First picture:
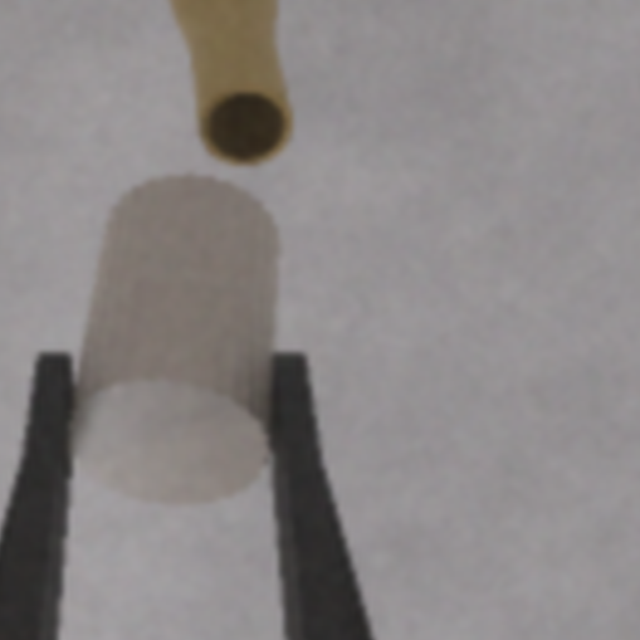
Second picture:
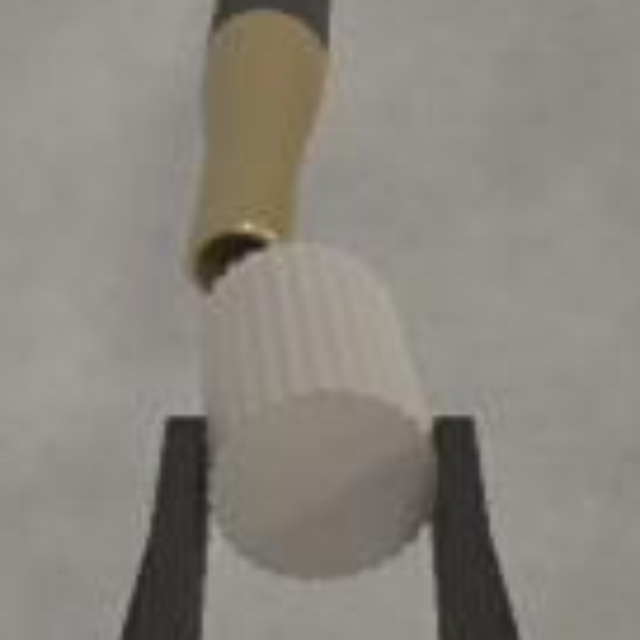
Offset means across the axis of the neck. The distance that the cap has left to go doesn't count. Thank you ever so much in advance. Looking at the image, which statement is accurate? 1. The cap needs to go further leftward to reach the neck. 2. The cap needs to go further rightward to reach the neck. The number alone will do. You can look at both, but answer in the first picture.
2
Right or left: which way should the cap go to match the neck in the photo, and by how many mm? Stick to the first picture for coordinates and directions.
Right, 7 mm
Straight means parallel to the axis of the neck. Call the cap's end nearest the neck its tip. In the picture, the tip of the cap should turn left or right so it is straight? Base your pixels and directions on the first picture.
left
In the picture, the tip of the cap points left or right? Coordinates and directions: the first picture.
right
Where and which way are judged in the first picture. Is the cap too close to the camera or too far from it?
Too far
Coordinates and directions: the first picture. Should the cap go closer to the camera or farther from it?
Closer
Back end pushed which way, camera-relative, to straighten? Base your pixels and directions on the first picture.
Toward the camera.
